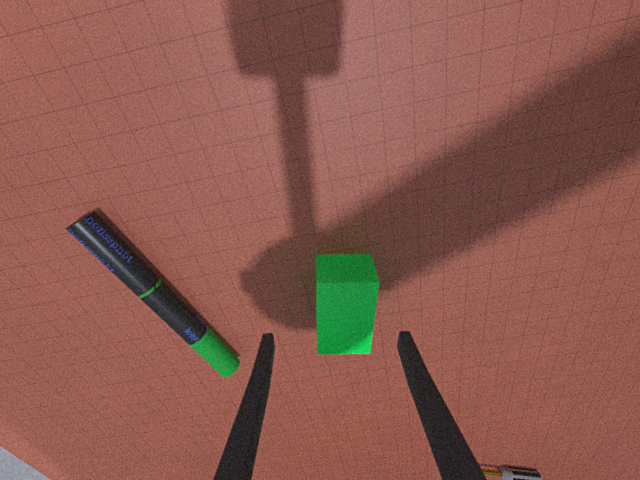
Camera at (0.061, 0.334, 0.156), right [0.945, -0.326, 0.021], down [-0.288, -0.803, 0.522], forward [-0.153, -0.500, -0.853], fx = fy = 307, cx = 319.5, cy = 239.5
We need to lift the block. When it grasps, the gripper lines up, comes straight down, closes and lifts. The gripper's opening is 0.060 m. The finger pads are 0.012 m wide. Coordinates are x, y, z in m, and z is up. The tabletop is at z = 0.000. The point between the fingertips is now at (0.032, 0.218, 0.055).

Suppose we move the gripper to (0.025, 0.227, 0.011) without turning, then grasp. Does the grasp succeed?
No.

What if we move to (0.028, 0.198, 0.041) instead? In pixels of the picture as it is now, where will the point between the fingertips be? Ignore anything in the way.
(339, 344)

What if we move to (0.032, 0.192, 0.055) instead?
(351, 371)
